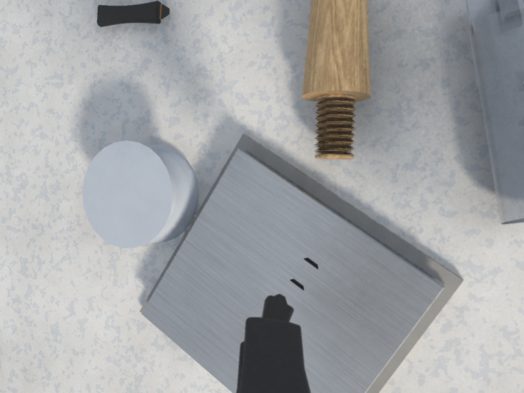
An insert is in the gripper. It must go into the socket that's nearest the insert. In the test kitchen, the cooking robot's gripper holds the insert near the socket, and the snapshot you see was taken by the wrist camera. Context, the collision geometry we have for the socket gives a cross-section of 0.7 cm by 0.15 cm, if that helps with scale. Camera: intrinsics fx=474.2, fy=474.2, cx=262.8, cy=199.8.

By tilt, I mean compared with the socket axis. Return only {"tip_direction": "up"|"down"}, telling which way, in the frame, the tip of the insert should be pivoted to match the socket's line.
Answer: {"tip_direction": "down"}

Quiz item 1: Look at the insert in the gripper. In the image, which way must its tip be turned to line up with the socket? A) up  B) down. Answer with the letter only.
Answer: B

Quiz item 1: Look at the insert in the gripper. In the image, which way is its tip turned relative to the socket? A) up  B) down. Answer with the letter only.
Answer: A

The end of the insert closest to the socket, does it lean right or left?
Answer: It leans left.

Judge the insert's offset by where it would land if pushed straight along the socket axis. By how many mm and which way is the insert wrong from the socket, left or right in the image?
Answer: 3.2 mm right

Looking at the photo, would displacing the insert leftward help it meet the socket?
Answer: Yes

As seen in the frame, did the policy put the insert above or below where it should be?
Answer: Above

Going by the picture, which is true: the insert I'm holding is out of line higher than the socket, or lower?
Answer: higher

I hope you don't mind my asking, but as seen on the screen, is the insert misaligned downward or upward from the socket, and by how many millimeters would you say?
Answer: Upward, 1.9 mm
